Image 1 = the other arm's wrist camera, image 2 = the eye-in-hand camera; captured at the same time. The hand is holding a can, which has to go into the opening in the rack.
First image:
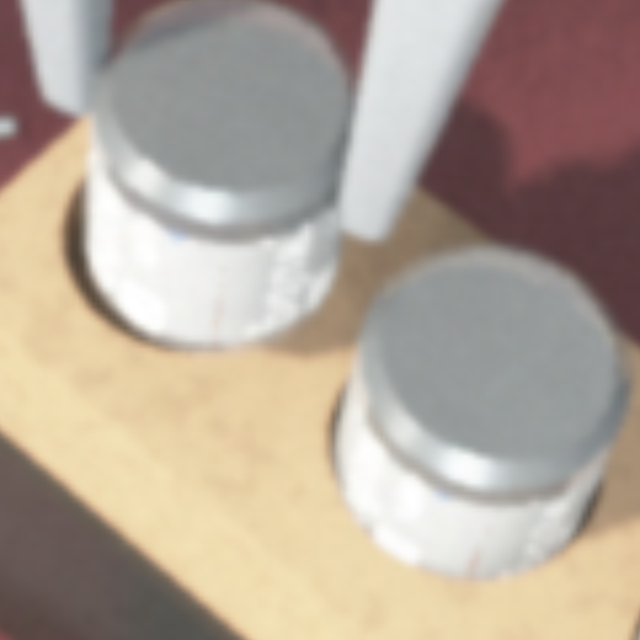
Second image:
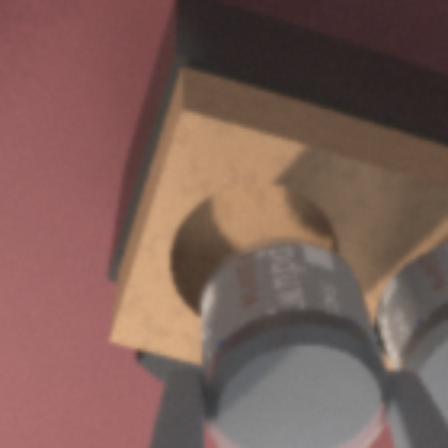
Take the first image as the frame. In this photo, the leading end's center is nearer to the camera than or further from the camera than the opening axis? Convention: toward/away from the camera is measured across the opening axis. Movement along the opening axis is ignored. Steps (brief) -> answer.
The first image: leading end at [212, 253], opening at [191, 237]
The second image: leading end at [280, 303], opening at [254, 261]
Let g be the gap along the axis, d the offset away from the first image's camera, and s the offset to the right in the first image
s ≈ 2.6 mm
In the first image it looks -1.5 mm out along the axis: 0.52 g + 0.86 d - 0.01 s = -1.5
In the second image it looks 7.8 mm out along the axis: 0.48 g - 0.87 d - 0.15 s = 7.8
Solving: g = 6.7 mm, d = -5.7 mm
=> Nearer
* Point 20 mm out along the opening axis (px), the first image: [200, 142]
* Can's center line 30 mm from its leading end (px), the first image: [229, 101]
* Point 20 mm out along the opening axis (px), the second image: [263, 321]
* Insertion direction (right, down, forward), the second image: [0.02, -0.43, 0.90]
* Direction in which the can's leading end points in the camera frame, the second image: [0.02, -0.43, 0.90]
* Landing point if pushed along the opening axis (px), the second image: [277, 284]
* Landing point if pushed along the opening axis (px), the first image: [209, 282]

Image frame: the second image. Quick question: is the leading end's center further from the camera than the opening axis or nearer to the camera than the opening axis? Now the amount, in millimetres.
Further, 5.3 mm

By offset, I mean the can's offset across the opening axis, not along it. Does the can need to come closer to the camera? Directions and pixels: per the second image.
Yes.
